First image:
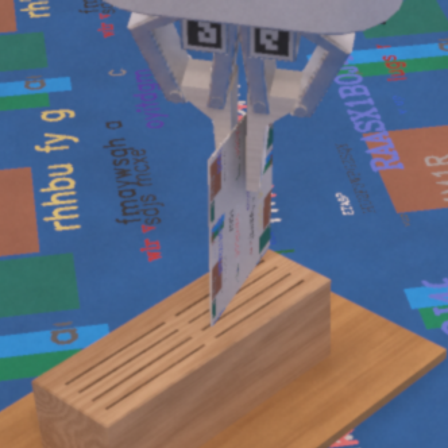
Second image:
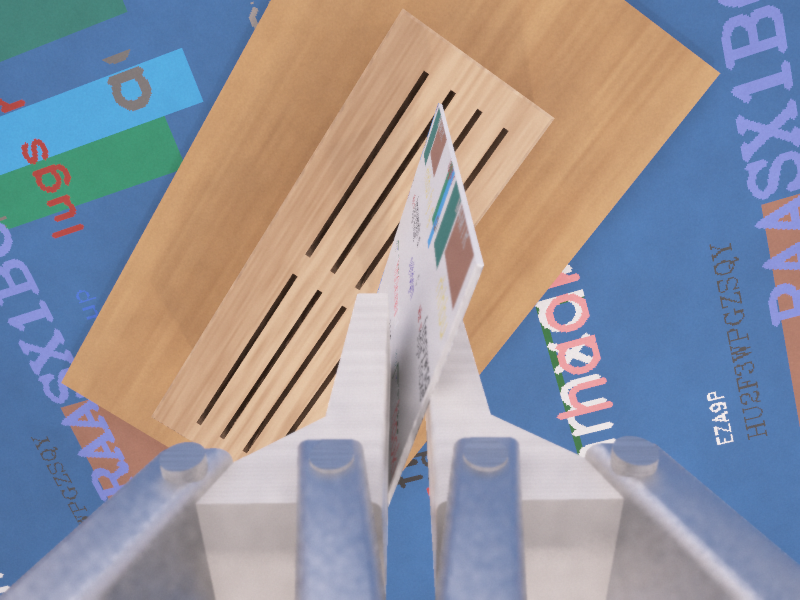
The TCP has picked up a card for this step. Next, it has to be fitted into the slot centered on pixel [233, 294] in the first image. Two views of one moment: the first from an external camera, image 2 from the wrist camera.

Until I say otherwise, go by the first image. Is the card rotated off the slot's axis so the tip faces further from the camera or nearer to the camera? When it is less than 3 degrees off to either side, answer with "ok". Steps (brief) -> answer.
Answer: If it were straight, the card would be seen about 55° from end-on
It's seen about 46° from end-on
Its rear end leans 55 - 46 = 9° nearer to the camera, so its tip points further from the camera
=> further
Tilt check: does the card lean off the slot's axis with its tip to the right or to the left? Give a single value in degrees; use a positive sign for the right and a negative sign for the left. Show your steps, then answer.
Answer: Tip at (240, 285)
50 mm back along its center line: (241, 193)
If it were straight, that would be at (235, 180)
The difference has a component of 5.0 px to the right
At about 2.54 px/mm, that's 5.0 / 2.54 = 2.0 mm
Its rear end leans asin(2.0 / 50) = 2° that way, so its tip points to the left
=> -2
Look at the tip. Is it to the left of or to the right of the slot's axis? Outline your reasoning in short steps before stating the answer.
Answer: Tip at (240, 285), slot at (233, 294)
Gap along the axis ≈ 8.3 mm
Pushed straight in, it lands at (241, 301)
Its miss has a component of 7.4 px to the right
Scale that way ≈ 2.37 px/mm
Offset = 7.4 / 2.37 = 3.1 mm
=> right
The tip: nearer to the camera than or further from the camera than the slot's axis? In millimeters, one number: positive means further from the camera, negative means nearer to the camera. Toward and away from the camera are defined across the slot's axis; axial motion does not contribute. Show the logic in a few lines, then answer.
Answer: Tip at (240, 285), slot at (233, 294)
Gap along the axis ≈ 8.3 mm
Pushed straight in, it lands at (241, 301)
Its miss has a component of 7.9 px nearer to the camera
Scale that way ≈ 1.37 px/mm
Offset = 7.9 / 1.37 = 5.8 mm
=> -5.8
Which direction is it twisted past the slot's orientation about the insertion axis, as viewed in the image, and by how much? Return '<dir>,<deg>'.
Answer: counterclockwise,17
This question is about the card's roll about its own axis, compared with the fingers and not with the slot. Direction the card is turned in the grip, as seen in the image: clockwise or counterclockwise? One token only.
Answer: clockwise
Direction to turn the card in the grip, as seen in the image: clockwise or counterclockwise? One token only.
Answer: counterclockwise
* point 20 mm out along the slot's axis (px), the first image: (231, 254)
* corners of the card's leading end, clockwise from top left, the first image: (266, 247), (268, 248), (213, 325), (211, 324)
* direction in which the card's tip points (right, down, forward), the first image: [-0.05, 0.62, 0.79]
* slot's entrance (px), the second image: (389, 186)
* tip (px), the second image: (404, 213)
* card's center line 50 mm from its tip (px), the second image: (405, 313)
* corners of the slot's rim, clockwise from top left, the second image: (448, 92), (454, 96), (336, 271), (331, 268)
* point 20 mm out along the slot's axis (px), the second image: (382, 200)
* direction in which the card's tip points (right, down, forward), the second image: [0.00, -0.46, 0.89]
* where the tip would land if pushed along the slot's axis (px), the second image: (406, 206)
